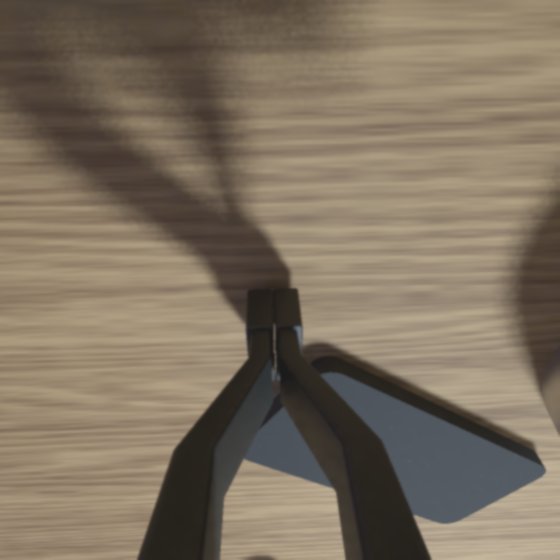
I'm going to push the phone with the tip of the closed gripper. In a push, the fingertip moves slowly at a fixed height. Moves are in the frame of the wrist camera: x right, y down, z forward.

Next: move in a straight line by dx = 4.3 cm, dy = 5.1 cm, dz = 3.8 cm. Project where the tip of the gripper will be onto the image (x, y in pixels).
(368, 419)

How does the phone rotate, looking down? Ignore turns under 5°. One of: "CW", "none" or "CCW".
none
